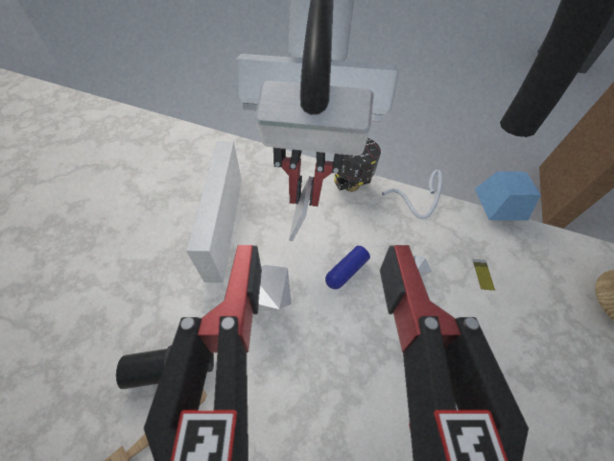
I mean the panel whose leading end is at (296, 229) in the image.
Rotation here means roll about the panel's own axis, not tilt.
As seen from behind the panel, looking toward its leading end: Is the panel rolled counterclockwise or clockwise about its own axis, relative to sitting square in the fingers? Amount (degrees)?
17° counterclockwise
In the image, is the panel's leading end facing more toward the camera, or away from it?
Toward
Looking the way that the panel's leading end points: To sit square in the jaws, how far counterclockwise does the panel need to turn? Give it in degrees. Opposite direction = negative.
-17
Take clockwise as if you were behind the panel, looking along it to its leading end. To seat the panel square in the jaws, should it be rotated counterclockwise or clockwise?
Clockwise
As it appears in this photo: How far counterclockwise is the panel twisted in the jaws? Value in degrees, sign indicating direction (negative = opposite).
-17
